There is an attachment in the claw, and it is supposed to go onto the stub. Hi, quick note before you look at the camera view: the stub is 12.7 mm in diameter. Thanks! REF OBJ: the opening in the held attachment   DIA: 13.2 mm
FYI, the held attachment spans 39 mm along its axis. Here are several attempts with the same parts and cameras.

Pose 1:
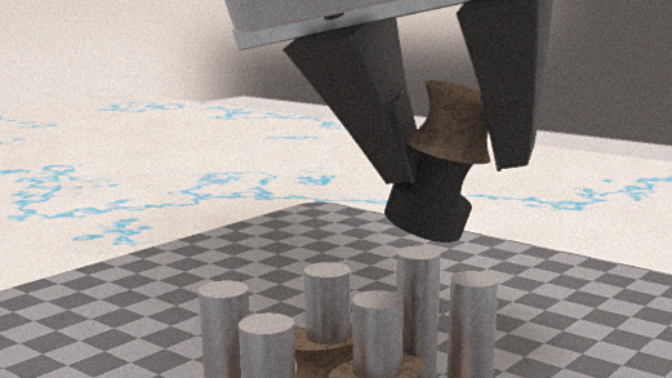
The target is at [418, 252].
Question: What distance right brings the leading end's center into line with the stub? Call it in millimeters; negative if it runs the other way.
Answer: -0.9
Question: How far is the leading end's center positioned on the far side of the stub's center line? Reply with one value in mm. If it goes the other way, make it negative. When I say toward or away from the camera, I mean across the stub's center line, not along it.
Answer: -2.1

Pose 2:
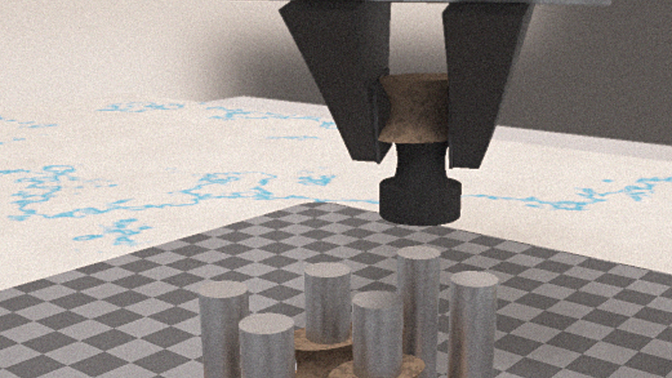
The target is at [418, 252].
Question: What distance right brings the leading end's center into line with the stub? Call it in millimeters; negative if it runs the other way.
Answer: 0.0
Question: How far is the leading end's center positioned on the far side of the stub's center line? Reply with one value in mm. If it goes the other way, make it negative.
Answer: 0.0

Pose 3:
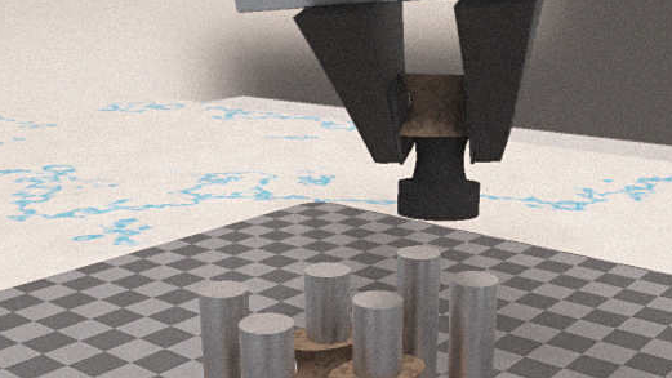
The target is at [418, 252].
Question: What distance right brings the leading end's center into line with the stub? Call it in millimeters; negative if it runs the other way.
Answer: -5.1
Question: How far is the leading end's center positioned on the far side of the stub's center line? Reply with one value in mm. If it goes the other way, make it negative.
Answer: -0.9

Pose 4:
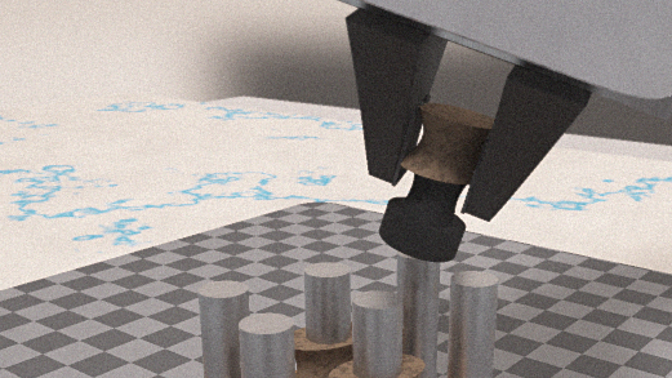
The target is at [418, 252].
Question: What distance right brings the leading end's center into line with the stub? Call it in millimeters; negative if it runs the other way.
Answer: 0.6
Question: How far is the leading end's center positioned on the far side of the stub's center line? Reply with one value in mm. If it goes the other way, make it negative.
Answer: -2.5

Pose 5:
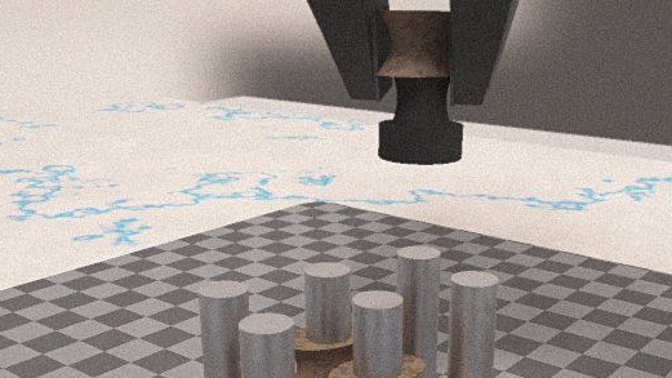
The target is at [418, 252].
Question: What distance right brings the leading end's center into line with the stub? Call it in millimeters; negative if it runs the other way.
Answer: 0.4
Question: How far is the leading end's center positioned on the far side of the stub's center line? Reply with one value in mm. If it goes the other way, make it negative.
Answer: -1.6

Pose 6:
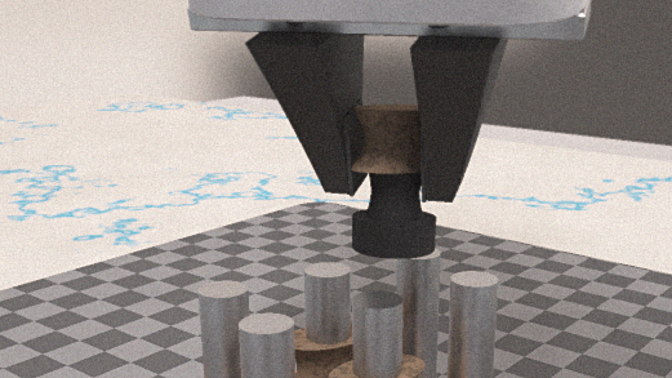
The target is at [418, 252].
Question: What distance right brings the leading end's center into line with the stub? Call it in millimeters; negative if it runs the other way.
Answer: 7.3
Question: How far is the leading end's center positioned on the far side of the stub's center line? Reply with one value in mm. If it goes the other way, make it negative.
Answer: -9.3

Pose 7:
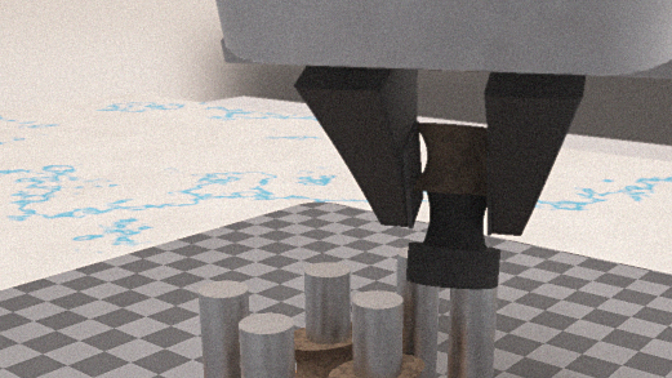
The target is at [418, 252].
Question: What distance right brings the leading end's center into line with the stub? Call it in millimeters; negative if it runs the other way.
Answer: -9.1
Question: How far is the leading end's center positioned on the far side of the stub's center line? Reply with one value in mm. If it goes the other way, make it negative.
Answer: -32.9

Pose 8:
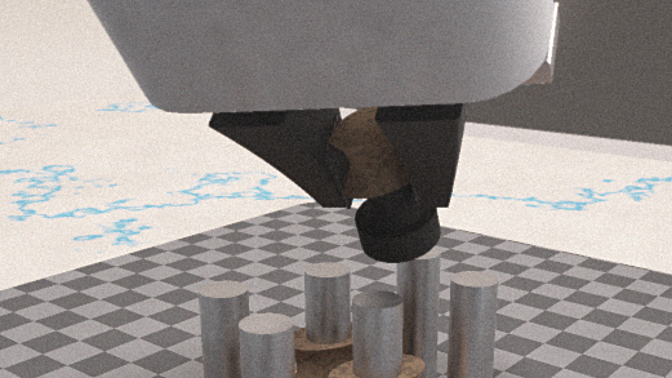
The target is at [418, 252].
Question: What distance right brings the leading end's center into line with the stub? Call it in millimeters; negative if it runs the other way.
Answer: 5.3
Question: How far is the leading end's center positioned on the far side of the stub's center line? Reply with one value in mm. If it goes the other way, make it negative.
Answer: -1.6
